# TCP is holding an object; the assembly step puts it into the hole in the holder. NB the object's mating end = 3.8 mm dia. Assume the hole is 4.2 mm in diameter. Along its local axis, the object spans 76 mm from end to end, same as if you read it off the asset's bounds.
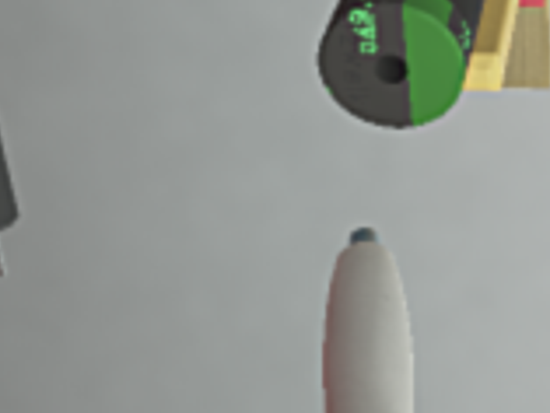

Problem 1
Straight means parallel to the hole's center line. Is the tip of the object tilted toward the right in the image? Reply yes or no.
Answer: no
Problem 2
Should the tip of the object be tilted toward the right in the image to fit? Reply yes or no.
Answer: yes
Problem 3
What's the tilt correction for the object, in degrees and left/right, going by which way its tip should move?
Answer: 11.7° right
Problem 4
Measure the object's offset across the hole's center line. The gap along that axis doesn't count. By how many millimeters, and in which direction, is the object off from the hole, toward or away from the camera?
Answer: 22 mm away from the camera
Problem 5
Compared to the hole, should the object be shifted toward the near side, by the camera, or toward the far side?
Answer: Toward the near side, 22 mm.
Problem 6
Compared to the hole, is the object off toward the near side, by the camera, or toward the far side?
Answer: Toward the far side, 22 mm.
